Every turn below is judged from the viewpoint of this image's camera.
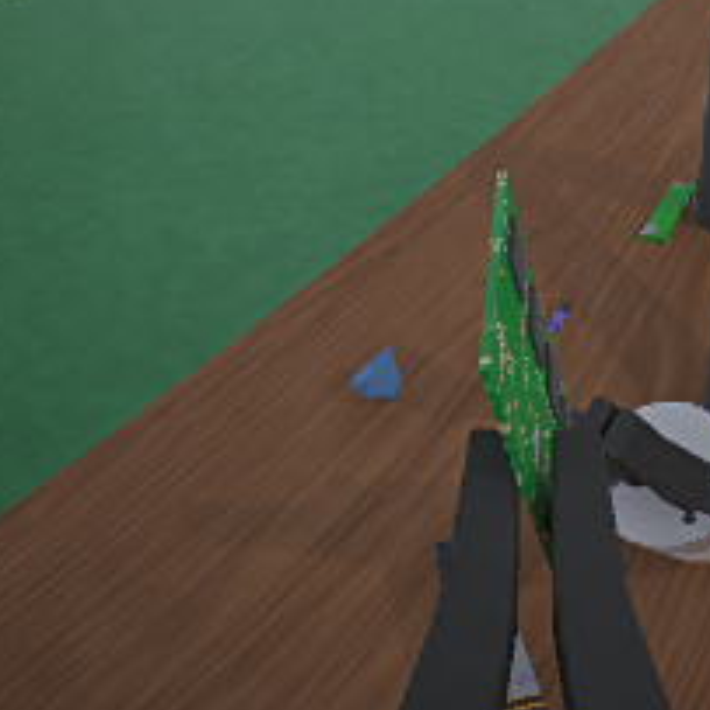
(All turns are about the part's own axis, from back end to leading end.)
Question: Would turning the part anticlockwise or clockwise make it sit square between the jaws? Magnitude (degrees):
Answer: 13 degrees clockwise
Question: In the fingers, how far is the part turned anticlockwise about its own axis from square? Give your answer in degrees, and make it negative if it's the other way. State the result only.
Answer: 13
